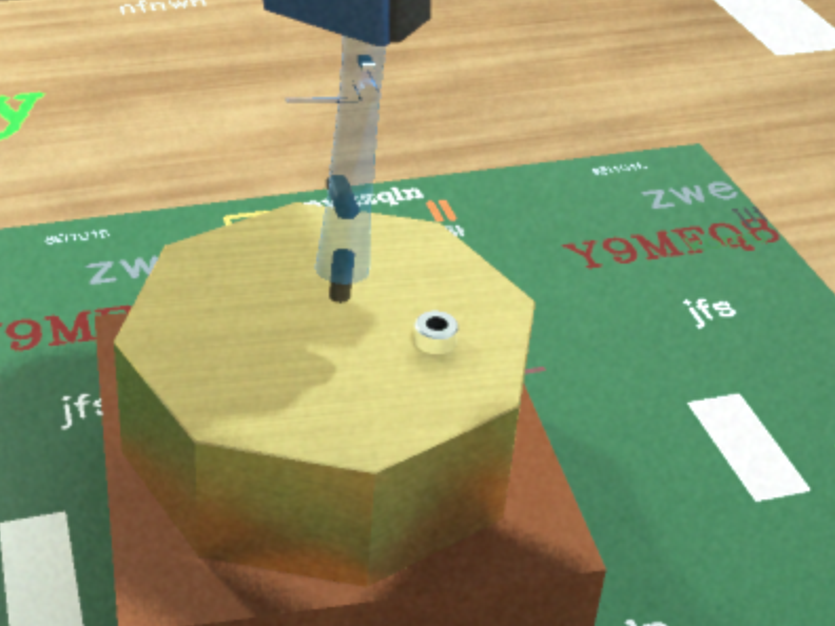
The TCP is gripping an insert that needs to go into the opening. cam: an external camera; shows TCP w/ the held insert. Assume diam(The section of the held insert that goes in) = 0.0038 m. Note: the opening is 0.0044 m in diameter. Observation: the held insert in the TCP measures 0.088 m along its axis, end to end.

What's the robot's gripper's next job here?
Swing the insert's upper end 2 deg left and 5 deg toward the camera, pivoting on its tip. Shift the insert 1.8 cm right and 1.3 cm away from the camera. Then guide it straight in.
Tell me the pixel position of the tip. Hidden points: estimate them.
[339, 297]
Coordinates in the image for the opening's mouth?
[436, 323]
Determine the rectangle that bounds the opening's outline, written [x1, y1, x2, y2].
[425, 316, 448, 331]
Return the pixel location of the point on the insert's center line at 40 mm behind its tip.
[360, 88]
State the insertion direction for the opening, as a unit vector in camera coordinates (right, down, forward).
[-0.05, 0.82, 0.57]
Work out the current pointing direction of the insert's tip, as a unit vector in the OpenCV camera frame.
[-0.09, 0.86, 0.50]
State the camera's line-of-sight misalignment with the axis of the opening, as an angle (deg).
51 deg
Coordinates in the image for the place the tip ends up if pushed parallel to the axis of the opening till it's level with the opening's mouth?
[336, 360]
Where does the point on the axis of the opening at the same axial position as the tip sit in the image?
[442, 261]
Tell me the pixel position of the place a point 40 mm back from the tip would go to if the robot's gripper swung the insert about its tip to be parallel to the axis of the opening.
[348, 96]
